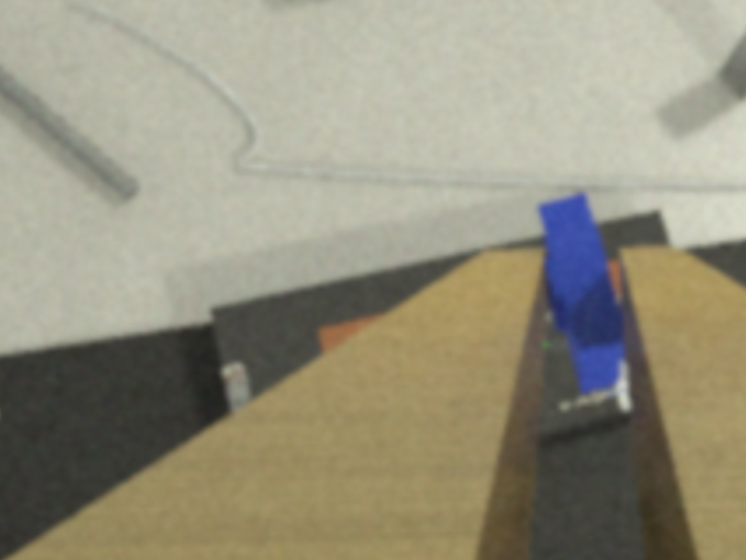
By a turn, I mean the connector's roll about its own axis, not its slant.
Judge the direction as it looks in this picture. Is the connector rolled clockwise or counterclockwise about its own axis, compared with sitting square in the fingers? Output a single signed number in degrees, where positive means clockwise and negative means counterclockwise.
-15

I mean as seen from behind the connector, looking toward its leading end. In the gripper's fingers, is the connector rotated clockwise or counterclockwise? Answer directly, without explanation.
Counterclockwise

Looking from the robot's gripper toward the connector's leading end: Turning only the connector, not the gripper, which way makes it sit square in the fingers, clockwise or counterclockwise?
Clockwise
